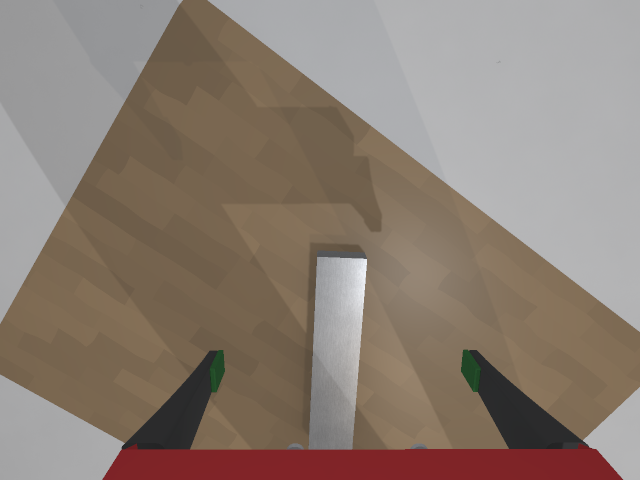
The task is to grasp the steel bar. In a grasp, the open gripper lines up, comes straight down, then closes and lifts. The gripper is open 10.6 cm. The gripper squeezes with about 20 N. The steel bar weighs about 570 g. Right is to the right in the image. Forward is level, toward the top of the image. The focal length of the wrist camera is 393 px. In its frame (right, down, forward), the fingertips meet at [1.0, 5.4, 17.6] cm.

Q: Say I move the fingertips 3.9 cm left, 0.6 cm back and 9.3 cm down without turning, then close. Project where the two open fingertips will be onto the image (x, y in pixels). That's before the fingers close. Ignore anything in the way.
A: [200, 293] and [356, 293]

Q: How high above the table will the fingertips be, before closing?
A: 0.9 cm

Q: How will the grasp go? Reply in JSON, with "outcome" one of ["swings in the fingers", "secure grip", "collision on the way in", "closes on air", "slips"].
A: {"outcome": "collision on the way in"}
